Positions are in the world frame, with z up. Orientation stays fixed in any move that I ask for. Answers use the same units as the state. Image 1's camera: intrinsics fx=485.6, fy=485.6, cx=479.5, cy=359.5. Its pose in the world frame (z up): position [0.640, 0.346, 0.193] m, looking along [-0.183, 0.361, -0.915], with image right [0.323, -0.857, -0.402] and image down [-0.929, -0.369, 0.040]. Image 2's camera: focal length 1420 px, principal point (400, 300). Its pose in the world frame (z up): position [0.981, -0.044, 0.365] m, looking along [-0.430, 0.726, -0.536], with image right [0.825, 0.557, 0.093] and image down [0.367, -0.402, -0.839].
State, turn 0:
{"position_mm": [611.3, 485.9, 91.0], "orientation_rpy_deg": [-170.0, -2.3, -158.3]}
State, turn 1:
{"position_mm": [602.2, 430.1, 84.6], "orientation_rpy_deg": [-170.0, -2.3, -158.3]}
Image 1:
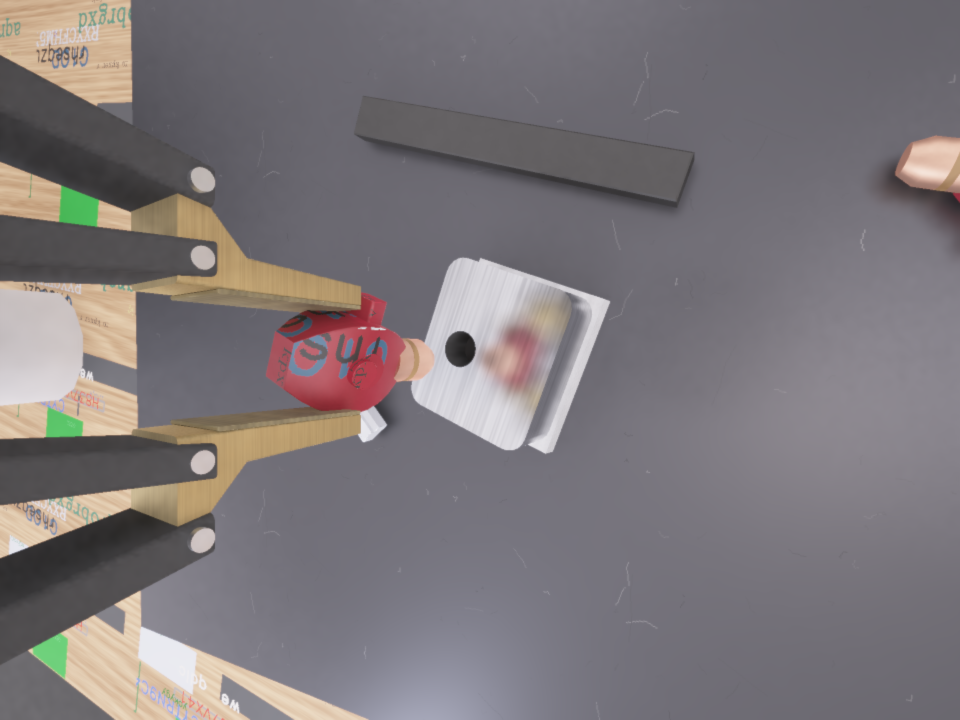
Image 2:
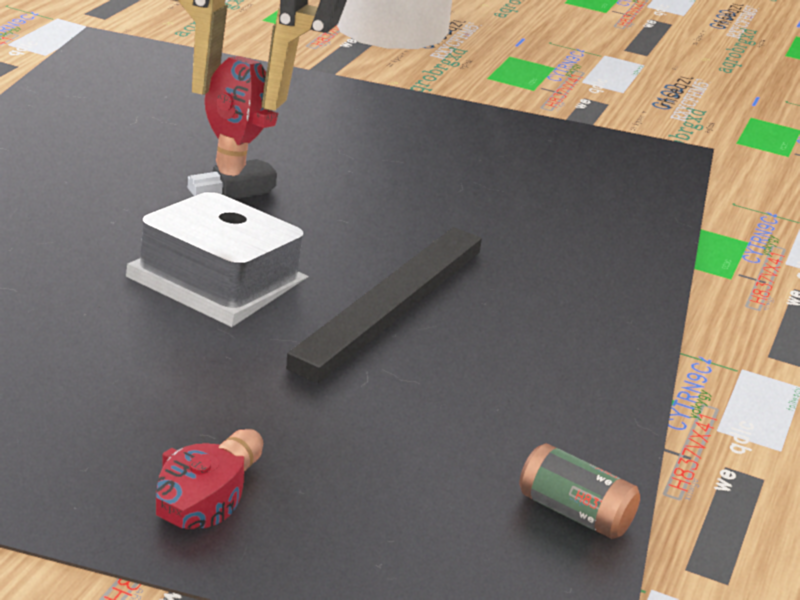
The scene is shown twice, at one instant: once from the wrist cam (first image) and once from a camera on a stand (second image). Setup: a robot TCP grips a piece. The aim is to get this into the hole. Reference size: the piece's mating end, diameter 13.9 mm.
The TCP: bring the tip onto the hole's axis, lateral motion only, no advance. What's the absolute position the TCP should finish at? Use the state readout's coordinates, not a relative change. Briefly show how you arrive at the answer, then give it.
Now at [602.2, 430.1, 84.6]
Move by [3.8, 1.5, -0.2]
x: 602.2 + 3.8 = 606.0
y: 430.1 + 1.5 = 431.6
z: 84.6 - 0.2 = 84.4
Answer: [606.0, 431.6, 84.4]
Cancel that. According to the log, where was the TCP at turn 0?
[611.3, 485.9, 91.0]
